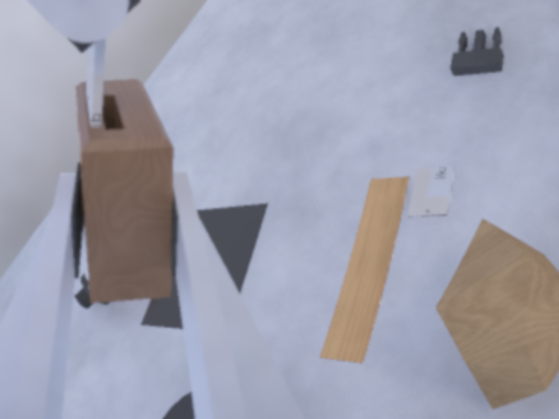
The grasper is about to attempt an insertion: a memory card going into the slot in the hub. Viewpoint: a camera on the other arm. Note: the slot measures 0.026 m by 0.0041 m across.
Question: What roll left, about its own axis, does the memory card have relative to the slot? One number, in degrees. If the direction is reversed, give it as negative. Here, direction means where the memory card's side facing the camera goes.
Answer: 0

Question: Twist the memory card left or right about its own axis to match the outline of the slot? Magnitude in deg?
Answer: 0°
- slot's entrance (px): (110, 110)
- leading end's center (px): (93, 108)
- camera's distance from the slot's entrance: 14.0 cm
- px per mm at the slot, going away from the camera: 1.3
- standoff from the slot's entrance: 1.2 mm
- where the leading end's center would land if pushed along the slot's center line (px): (93, 113)
